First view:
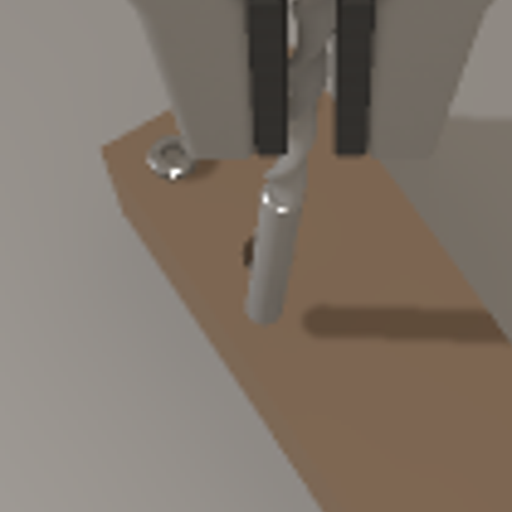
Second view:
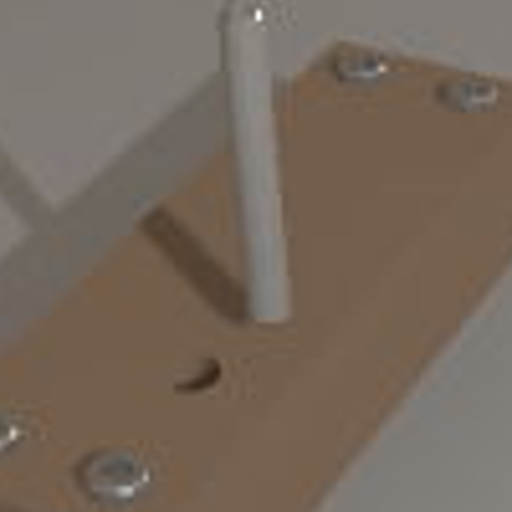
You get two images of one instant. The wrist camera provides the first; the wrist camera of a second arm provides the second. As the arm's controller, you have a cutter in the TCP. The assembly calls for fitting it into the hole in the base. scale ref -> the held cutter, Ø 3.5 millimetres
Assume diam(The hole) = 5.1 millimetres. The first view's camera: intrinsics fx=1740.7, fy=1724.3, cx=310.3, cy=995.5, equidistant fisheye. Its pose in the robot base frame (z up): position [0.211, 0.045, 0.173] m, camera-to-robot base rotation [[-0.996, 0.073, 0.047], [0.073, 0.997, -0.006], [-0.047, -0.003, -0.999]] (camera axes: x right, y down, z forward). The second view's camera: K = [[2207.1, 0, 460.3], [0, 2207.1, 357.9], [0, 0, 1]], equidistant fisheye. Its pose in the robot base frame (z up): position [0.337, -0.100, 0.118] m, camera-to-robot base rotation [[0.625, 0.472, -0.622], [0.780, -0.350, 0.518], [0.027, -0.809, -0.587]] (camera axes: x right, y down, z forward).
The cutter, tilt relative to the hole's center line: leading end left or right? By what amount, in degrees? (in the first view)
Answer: 7 deg left
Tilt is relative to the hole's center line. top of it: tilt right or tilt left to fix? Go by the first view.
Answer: left
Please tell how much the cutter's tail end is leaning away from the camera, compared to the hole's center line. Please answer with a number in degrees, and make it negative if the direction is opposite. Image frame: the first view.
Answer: -1
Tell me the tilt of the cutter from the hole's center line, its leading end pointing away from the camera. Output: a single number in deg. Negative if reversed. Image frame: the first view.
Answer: 1
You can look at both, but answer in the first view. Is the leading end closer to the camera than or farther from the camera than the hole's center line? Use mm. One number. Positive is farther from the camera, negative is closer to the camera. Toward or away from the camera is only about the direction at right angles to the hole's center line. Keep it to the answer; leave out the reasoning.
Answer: -7.2
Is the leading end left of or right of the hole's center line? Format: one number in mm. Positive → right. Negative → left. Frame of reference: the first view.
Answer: -1.4
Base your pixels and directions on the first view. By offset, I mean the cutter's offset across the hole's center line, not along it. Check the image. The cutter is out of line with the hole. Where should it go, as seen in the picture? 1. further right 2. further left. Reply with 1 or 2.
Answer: 1
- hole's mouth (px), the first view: (268, 253)
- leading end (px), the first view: (264, 310)
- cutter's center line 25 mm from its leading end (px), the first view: (282, 196)
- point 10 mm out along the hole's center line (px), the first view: (260, 210)
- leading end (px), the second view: (269, 316)
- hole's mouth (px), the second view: (189, 372)
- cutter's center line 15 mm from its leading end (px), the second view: (252, 142)
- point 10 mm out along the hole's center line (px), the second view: (183, 265)
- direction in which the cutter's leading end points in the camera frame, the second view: [0.05, 0.87, 0.49]
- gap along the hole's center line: 2.7 mm
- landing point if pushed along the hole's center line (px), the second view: (270, 344)
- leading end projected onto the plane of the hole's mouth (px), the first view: (266, 320)
